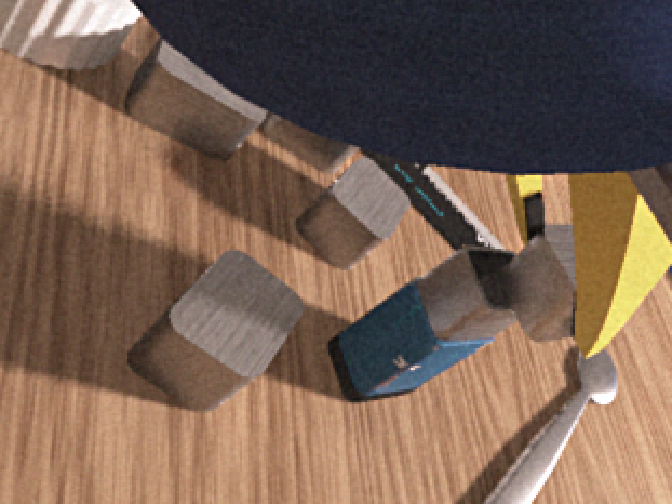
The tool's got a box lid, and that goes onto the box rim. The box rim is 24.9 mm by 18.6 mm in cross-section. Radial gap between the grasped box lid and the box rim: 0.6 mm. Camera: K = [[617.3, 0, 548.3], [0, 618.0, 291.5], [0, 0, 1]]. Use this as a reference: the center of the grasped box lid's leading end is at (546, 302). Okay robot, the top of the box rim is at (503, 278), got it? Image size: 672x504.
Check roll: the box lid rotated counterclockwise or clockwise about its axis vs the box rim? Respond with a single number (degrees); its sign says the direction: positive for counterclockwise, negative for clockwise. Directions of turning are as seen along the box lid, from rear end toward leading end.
0
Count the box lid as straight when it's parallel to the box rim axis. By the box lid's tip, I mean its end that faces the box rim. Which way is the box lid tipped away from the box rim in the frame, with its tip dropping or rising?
dropping
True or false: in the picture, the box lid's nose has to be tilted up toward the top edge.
True
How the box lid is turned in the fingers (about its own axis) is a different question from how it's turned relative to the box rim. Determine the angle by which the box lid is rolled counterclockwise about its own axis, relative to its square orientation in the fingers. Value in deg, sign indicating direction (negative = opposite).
0
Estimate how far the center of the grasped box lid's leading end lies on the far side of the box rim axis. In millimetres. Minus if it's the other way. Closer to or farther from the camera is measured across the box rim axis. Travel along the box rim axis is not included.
6.9
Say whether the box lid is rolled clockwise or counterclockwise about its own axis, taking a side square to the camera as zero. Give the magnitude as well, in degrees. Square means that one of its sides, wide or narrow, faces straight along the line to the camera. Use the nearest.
Clockwise, 21°
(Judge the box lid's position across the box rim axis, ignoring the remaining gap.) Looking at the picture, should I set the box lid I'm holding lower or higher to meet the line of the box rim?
higher
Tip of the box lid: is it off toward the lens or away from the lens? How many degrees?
Away from the lens, 7°
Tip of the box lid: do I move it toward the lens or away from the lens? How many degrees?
Toward the lens, 7°
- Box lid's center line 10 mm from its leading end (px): (569, 282)
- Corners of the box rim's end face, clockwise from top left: (459, 244), (516, 250), (542, 309), (487, 310)
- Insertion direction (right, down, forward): [-0.75, 0.47, 0.46]
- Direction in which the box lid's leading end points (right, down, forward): [-0.61, 0.55, 0.56]
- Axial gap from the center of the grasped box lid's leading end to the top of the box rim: 3.2 mm
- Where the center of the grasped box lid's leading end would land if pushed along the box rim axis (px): (537, 308)
